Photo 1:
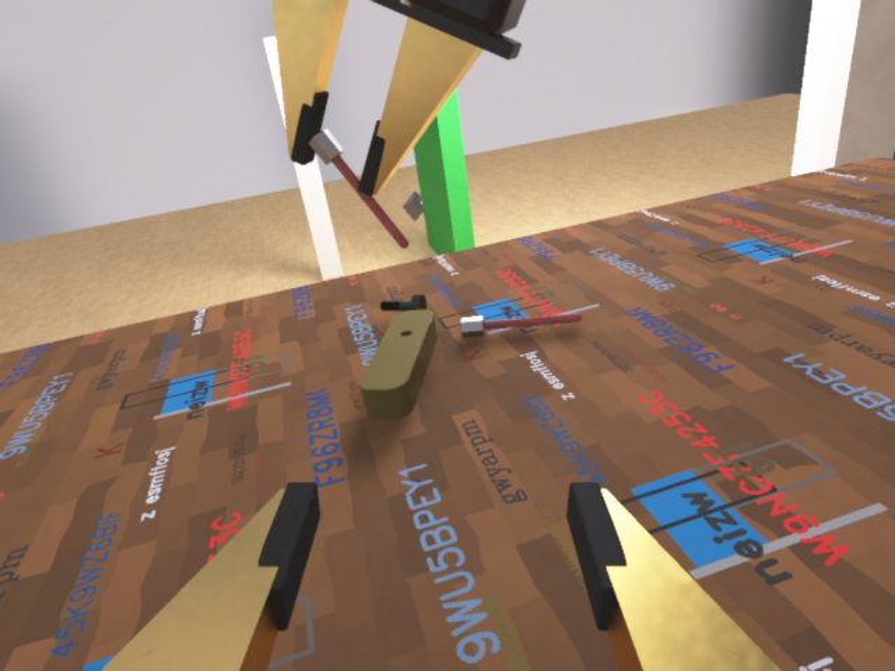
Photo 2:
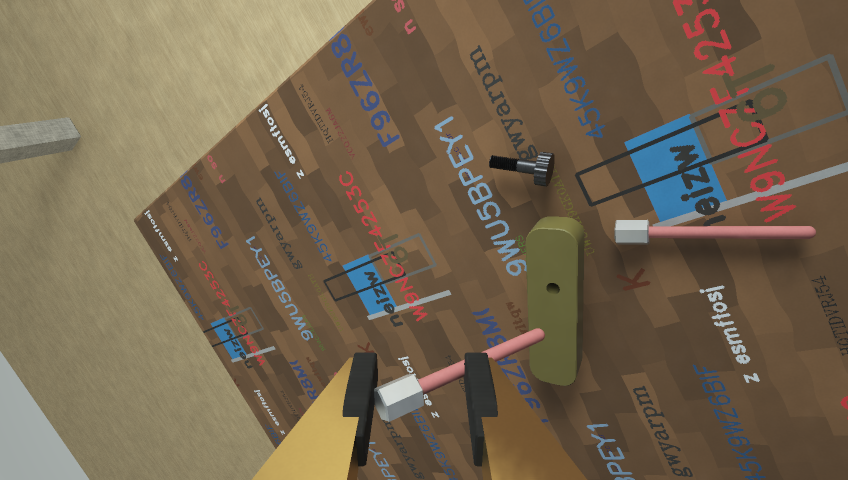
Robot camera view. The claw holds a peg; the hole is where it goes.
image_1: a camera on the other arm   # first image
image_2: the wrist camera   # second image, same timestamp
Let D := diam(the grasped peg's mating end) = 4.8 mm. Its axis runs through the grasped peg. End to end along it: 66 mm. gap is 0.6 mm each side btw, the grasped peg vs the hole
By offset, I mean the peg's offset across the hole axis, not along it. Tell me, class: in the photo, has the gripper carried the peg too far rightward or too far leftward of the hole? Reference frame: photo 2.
It has carried it too far rightward.
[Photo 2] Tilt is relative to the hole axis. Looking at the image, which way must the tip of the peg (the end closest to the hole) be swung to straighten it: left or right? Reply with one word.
left
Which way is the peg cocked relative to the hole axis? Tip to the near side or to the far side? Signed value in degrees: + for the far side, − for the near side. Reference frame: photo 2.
-10.4
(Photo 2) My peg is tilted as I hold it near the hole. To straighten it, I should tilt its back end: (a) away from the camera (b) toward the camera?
b
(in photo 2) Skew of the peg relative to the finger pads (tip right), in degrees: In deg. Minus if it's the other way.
59.0
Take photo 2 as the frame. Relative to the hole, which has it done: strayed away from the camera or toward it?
toward
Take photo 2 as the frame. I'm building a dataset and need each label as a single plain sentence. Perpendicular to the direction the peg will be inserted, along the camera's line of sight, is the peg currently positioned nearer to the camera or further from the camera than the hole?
It is positioned nearer to the camera.
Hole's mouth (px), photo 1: (406, 333)
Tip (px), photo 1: (407, 247)
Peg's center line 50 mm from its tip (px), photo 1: (339, 163)
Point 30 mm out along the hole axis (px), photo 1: (396, 279)
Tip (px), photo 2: (542, 332)
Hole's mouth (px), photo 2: (553, 288)
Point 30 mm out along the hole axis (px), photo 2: (535, 322)
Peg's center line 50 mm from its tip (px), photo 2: (424, 385)
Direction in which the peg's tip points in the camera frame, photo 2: [0.86, -0.23, 0.46]
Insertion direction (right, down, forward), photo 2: [0.47, -0.37, 0.80]
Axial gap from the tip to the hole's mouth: 44.2 mm
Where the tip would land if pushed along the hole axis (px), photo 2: (568, 279)
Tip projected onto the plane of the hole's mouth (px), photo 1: (421, 327)
